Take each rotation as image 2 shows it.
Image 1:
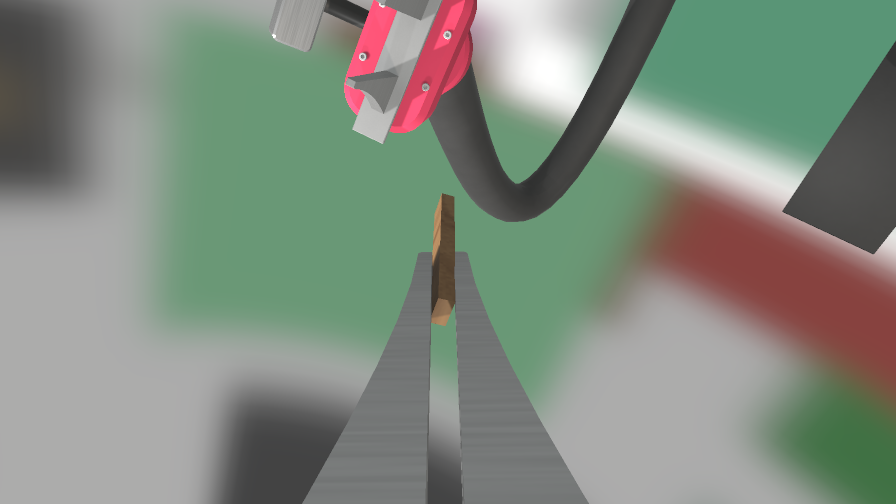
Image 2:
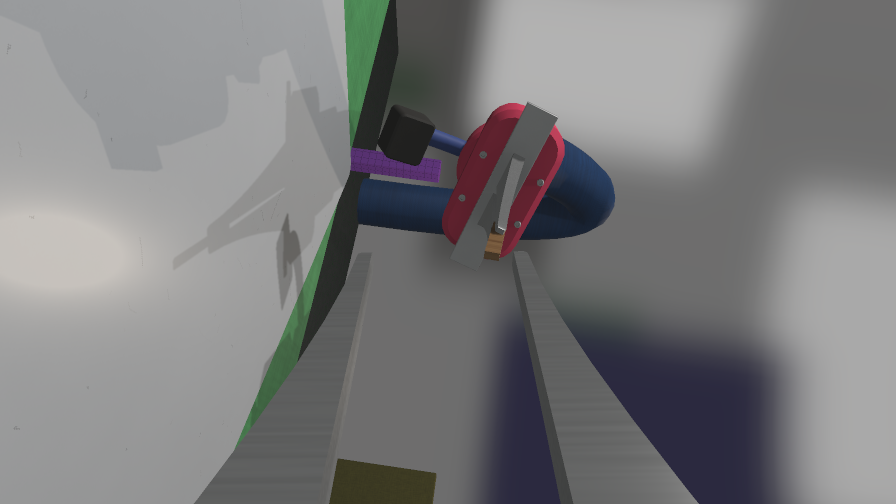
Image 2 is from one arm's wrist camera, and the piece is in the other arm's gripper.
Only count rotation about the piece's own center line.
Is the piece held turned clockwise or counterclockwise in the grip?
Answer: Counterclockwise
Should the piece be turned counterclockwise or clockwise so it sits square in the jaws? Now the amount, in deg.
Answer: Clockwise, 17°
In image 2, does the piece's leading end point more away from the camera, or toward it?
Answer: Toward
